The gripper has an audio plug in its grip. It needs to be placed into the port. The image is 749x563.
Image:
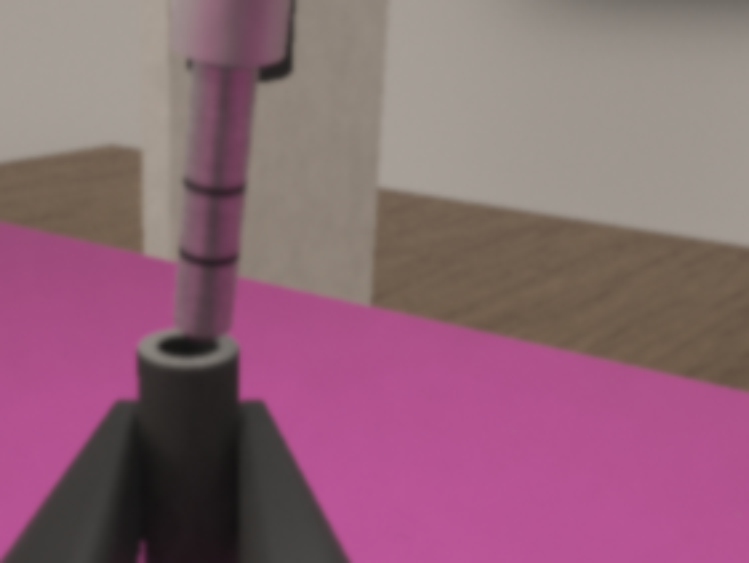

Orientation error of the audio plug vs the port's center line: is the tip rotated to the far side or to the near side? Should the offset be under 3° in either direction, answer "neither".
far side

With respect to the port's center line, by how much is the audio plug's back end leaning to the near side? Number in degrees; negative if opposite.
+7

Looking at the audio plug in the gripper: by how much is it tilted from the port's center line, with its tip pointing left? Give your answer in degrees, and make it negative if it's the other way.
+5

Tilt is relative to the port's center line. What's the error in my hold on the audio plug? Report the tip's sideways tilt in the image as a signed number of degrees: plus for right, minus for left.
-5°

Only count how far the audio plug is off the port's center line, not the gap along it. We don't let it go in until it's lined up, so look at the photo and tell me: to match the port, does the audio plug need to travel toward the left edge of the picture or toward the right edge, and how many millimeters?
Toward the left edge, 2 mm

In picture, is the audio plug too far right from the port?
Yes
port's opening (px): (188, 346)
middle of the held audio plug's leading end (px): (202, 330)
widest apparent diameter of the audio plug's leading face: 41 px
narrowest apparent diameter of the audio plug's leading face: 20 px
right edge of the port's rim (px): (220, 346)
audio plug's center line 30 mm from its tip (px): (226, 47)
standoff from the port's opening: 2 mm
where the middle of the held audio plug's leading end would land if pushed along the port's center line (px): (202, 346)
